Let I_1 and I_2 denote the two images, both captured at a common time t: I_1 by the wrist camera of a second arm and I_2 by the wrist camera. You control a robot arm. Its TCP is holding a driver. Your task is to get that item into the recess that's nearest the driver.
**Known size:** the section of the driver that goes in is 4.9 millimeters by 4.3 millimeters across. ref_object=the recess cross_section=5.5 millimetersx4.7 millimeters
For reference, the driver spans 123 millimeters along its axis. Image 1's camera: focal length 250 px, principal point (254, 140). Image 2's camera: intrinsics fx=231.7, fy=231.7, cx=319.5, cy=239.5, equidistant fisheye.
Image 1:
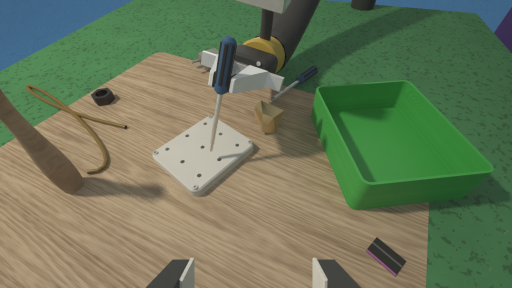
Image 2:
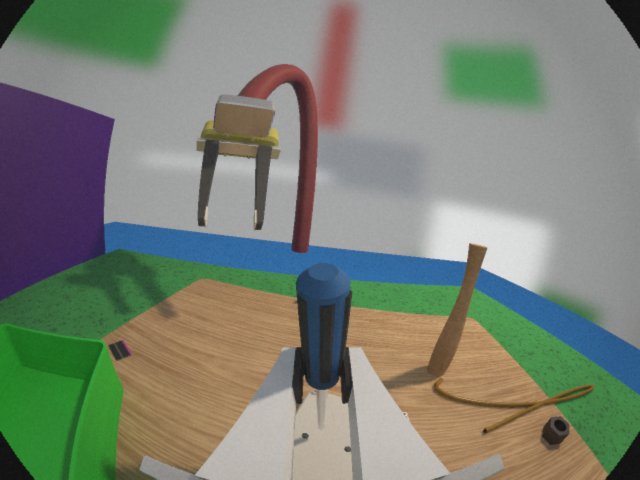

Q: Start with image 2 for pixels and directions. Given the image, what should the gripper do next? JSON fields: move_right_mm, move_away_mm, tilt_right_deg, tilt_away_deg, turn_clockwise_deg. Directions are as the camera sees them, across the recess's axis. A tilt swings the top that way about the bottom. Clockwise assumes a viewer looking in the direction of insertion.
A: {"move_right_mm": -8.7, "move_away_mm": -2.1, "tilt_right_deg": 5, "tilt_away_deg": 18, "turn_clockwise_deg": 21}
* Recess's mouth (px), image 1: (219, 159)
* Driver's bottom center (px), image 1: (210, 150)
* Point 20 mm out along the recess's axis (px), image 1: (217, 147)
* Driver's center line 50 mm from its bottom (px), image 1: (217, 111)
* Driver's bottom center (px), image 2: (321, 426)
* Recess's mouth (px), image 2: (305, 435)
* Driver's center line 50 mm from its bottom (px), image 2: (321, 397)
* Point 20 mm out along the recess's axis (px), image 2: (308, 420)
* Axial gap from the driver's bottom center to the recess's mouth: 12.5 mm
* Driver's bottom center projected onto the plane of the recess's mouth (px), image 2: (318, 436)
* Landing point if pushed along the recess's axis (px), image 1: (212, 157)
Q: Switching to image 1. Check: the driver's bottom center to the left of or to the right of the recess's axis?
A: Left
